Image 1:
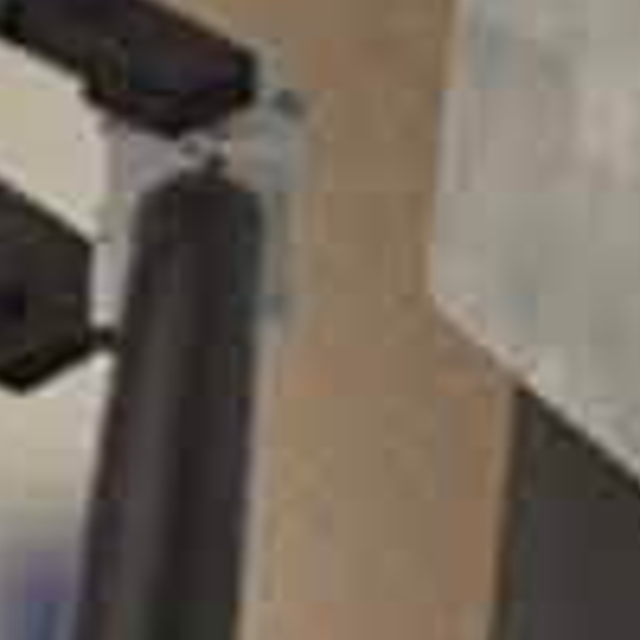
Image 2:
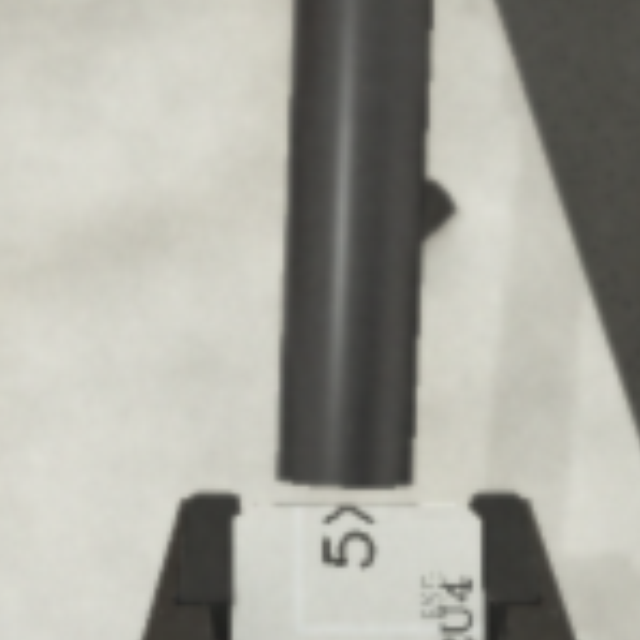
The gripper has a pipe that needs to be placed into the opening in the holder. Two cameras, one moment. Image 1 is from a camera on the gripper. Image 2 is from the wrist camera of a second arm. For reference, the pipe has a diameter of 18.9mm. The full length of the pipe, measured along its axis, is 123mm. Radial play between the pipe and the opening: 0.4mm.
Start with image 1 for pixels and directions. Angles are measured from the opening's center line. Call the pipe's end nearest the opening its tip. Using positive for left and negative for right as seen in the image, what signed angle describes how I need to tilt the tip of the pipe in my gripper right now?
7°
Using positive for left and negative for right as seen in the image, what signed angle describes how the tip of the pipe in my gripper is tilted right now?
-7°
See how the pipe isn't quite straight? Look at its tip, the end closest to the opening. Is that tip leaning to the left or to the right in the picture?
Right
